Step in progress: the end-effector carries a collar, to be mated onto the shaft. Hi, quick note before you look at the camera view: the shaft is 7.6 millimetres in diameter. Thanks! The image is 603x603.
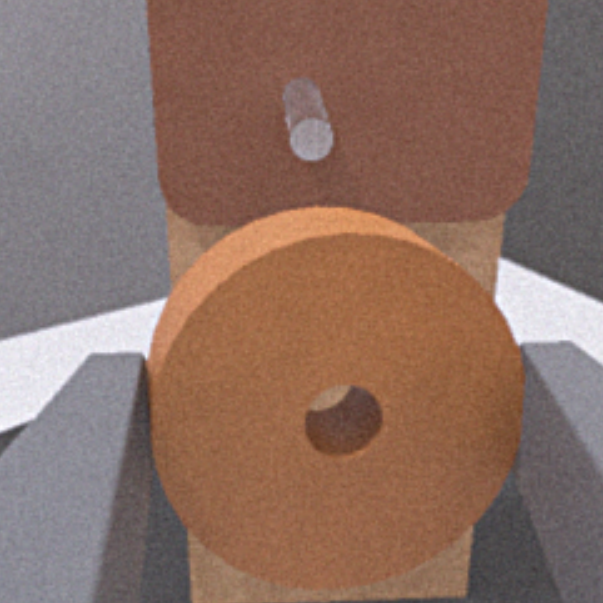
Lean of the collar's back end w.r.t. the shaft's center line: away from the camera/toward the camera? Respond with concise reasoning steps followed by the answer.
If it were straight, the collar would be seen about 29° from end-on
It's seen about 22° from end-on
Its back end leans 29 - 22 = 7° toward the camera, so its leading end points away from the camera
Answer: Toward
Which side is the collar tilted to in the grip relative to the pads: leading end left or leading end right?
Left
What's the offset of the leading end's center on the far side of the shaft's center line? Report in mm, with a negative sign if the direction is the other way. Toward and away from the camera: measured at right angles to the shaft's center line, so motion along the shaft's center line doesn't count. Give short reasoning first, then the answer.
Leading end at x=317, y=376, shaft at x=311, y=139
Gap along the axis ≈ 78.9 mm
Pushed straight on, it lands at x=286, y=168
Its miss has a component of 23.3 px away from the camera
Scale that way ≈ 5.51 px/mm
Offset = 23.3 / 5.51 = 4.2 mm
Answer: 4.2
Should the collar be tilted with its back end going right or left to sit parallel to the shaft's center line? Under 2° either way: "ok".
Left
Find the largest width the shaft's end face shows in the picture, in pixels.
43 px
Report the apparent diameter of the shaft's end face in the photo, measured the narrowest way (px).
42 px
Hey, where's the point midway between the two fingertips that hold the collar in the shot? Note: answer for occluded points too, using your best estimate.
x=331, y=399
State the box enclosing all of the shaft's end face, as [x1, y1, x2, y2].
[290, 118, 332, 160]
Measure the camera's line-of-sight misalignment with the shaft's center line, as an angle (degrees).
16°
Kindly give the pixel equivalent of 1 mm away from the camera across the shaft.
5.6
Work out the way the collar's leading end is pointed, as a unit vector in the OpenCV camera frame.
[-0.17, -0.35, 0.92]
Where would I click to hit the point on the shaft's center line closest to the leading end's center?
x=358, y=335
